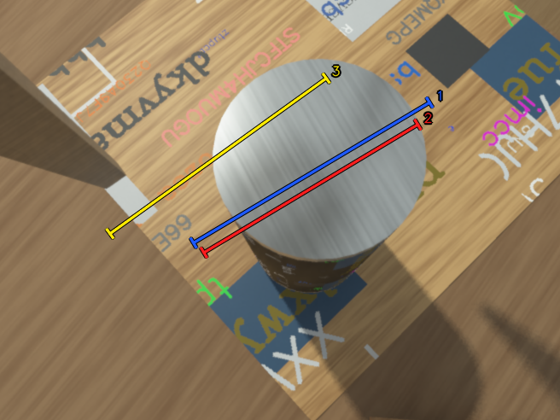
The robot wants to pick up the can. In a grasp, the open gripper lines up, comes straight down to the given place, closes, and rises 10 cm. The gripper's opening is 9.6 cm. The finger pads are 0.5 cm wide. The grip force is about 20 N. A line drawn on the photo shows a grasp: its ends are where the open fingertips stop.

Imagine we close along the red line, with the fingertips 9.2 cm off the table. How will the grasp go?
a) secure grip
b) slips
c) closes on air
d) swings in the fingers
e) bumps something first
a
